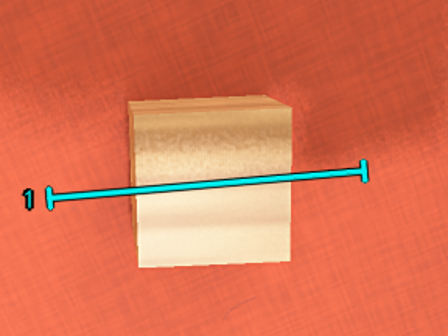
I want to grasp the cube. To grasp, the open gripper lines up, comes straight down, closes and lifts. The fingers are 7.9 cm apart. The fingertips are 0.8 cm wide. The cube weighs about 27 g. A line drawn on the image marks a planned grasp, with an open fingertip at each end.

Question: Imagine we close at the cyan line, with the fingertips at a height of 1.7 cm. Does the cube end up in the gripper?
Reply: Yes.
